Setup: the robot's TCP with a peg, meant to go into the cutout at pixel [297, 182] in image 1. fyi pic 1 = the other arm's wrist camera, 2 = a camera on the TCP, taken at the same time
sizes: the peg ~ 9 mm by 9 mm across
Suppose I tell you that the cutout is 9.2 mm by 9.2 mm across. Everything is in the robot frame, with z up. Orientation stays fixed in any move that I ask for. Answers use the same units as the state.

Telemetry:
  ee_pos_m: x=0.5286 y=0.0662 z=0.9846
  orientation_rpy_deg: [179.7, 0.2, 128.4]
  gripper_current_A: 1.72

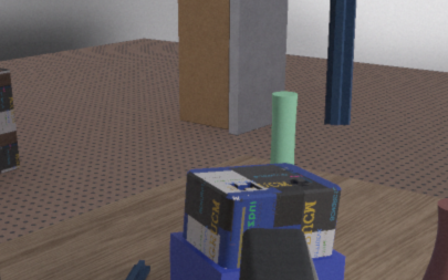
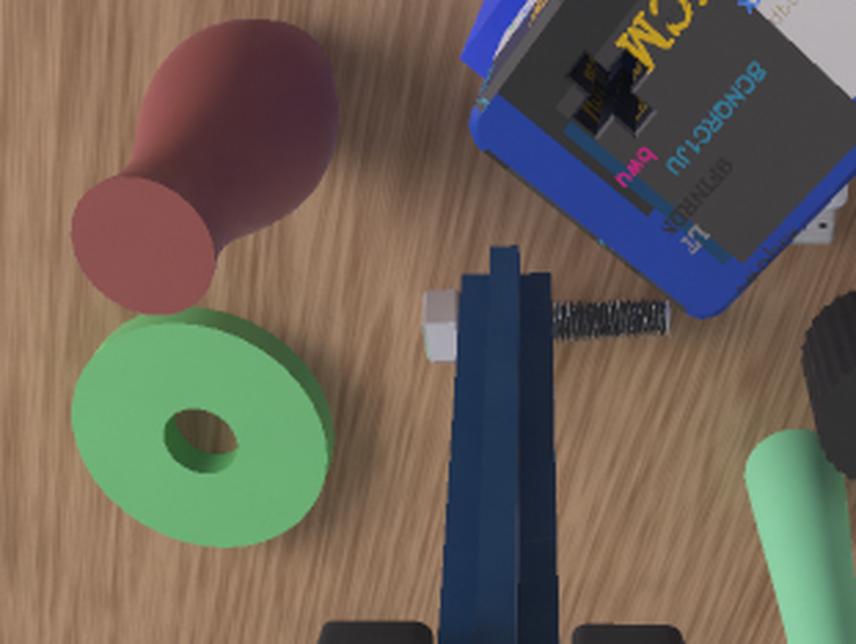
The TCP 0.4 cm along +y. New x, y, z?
x=0.5286 y=0.0702 z=0.9846
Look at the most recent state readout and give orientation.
[179.7, 0.2, 128.4]
